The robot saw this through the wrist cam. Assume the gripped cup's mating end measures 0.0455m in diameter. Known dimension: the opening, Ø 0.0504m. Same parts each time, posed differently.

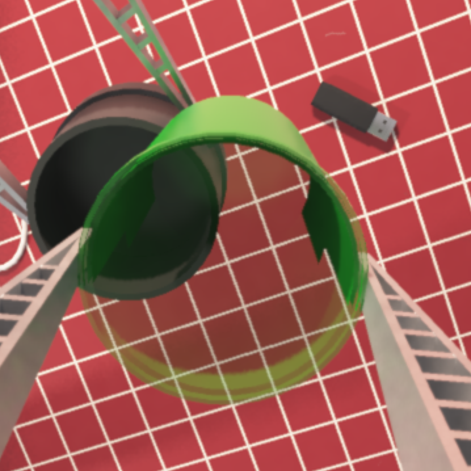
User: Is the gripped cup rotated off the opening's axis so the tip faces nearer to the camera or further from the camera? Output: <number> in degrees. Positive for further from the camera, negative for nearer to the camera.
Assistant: 2
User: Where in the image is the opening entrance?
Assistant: (122, 213)
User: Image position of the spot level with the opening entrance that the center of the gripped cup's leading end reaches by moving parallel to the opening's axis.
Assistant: (230, 178)

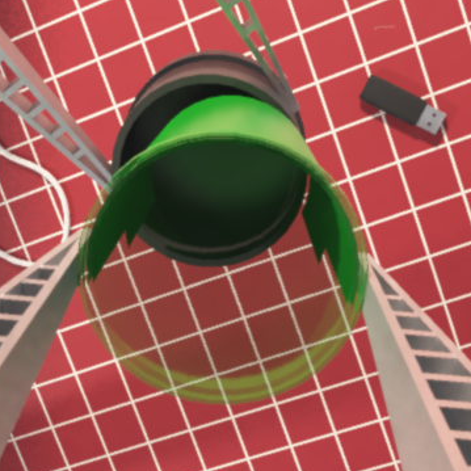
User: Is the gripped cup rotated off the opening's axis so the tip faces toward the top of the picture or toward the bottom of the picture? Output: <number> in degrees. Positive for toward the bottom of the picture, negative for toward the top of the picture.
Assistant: 0
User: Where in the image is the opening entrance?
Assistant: (209, 175)
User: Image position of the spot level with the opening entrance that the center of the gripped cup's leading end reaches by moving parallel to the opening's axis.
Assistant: (230, 177)

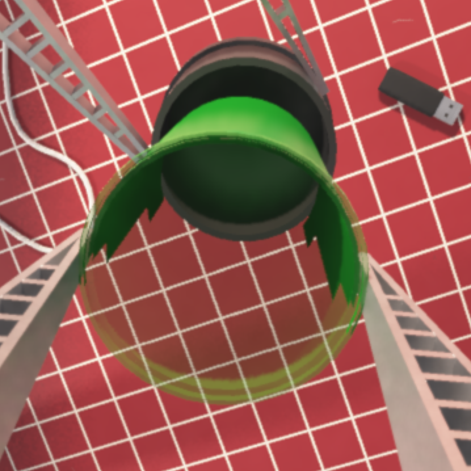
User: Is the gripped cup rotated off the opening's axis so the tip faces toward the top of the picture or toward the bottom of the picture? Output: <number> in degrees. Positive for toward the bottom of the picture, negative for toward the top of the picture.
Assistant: 0
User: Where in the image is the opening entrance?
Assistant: (243, 153)
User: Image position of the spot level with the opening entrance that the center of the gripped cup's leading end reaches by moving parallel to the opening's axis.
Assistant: (240, 165)

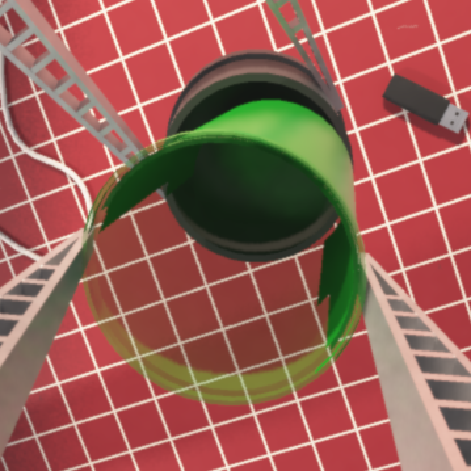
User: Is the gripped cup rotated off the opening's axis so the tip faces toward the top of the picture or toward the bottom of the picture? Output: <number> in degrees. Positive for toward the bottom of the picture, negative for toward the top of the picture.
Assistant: 1
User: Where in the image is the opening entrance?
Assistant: (256, 172)
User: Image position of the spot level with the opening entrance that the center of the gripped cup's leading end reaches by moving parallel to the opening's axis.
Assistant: (270, 177)

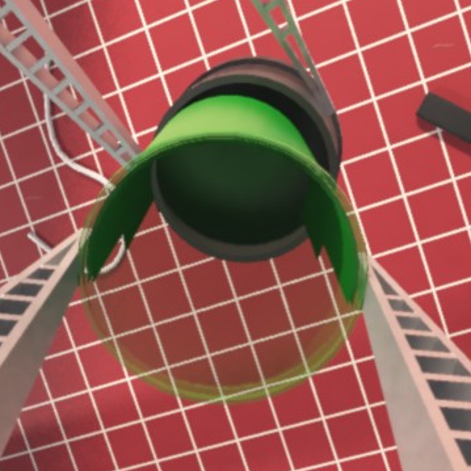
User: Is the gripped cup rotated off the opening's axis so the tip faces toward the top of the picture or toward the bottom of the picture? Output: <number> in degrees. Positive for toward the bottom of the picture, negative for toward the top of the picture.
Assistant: -2
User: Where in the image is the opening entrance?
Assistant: (241, 172)
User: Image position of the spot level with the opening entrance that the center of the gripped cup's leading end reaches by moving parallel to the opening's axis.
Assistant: (233, 171)
